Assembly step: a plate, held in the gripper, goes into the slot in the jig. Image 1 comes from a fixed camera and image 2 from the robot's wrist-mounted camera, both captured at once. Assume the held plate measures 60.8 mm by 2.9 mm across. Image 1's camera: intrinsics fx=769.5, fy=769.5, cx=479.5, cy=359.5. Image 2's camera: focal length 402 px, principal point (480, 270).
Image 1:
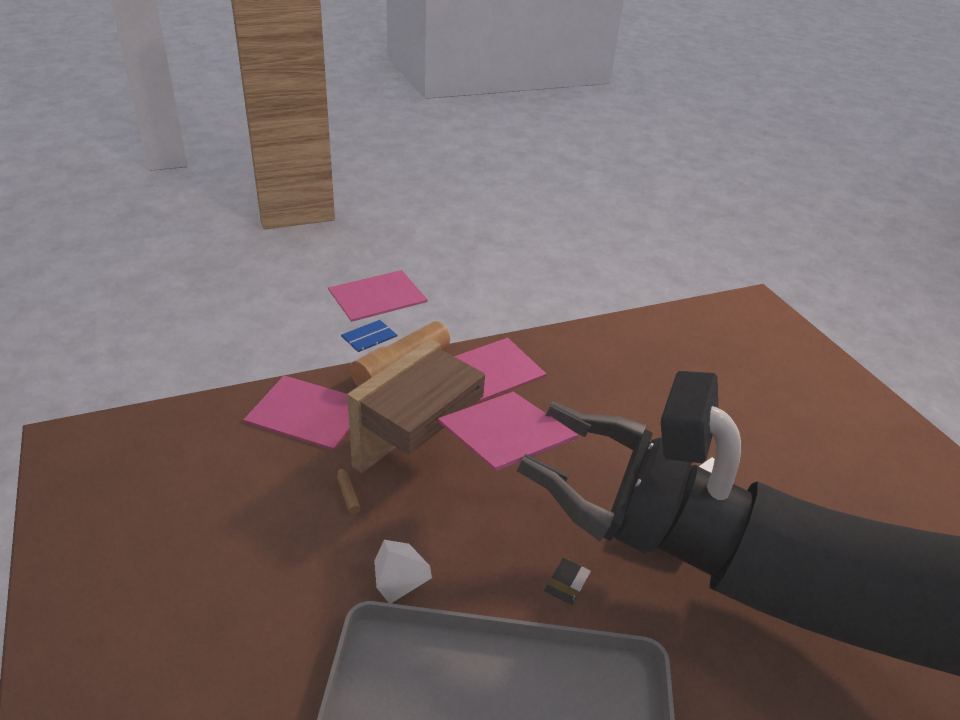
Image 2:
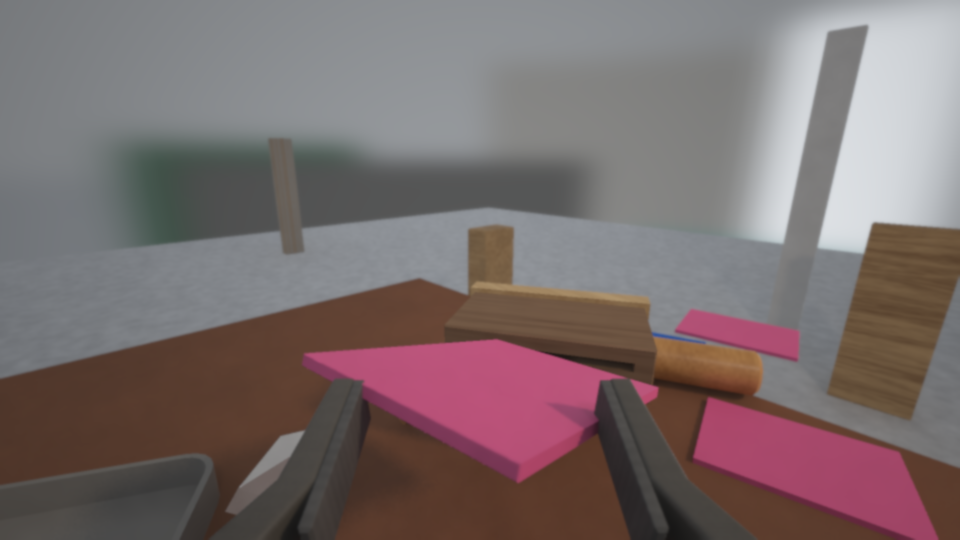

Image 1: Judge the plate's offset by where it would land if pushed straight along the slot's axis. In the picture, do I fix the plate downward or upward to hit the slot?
Fix it downward in the picture.

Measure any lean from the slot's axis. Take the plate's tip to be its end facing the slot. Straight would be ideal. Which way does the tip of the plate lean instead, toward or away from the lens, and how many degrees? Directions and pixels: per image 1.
Away from the lens, 28°

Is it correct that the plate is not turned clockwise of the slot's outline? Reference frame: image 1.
No

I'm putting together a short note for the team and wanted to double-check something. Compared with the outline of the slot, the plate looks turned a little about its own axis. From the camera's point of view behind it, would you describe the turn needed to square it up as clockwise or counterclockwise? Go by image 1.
Counterclockwise

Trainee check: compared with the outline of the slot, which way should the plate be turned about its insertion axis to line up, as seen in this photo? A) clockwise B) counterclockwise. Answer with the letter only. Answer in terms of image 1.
B
